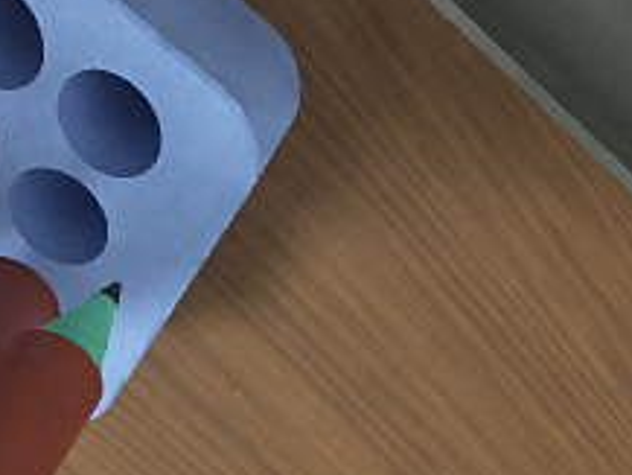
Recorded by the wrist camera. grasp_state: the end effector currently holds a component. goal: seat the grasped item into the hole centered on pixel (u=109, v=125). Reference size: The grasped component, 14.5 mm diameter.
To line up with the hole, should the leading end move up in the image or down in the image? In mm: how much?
23 mm up
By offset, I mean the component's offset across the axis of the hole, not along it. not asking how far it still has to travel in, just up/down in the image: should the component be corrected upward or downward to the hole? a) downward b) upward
b
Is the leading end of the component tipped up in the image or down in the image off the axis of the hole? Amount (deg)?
0°
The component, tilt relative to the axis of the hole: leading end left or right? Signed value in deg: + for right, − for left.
0
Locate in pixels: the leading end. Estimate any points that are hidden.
(117, 285)
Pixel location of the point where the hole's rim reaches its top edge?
(93, 69)
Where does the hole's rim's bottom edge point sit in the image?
(125, 178)
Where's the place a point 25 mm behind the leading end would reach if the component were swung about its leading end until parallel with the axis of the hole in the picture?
(70, 352)
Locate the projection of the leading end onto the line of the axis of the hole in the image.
(90, 144)
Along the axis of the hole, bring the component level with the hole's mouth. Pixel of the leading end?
(134, 262)
